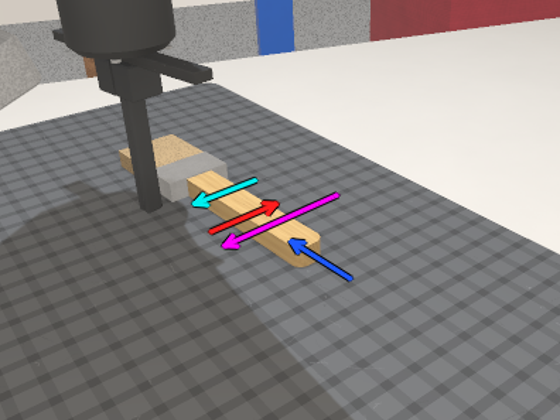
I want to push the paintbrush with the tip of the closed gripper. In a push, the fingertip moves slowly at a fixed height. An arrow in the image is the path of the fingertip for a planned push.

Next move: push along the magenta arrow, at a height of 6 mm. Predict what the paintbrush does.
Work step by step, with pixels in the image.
The push goes from (336, 195) to (224, 245).
In the image, it goes mostly left.
The center of mass is at (202, 184).
The push's line passes below the center of mass.
Pushing left, below the center of mass, turns it clockwise.
Answer: It slides, and turns clockwise by about 25° (seen from above).
